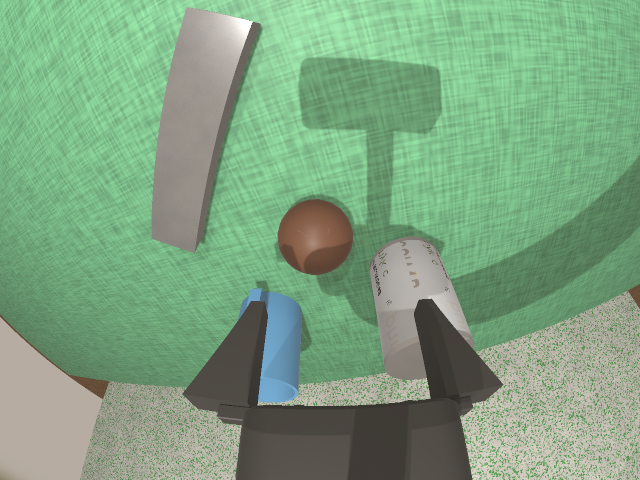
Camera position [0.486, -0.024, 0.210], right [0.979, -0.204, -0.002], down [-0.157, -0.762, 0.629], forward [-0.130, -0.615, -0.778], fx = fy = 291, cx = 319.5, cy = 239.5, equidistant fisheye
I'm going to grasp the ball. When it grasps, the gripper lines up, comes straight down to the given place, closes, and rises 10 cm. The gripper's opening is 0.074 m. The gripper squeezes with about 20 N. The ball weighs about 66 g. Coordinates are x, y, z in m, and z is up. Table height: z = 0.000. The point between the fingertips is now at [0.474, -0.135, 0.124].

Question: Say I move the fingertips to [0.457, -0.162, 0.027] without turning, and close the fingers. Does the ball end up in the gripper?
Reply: Yes

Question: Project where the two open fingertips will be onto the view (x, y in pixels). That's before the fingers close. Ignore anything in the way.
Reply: [273, 234] and [366, 233]
